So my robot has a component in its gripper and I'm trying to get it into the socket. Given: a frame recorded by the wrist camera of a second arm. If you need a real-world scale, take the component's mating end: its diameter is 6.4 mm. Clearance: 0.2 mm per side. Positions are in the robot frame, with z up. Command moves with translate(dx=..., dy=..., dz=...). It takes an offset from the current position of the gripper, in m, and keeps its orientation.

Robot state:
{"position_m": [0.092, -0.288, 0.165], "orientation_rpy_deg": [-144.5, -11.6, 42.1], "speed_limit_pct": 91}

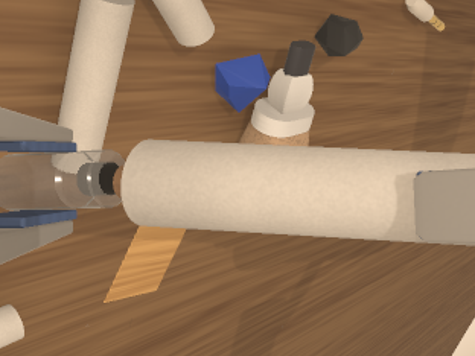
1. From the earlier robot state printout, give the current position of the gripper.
[0.092, -0.288, 0.165]
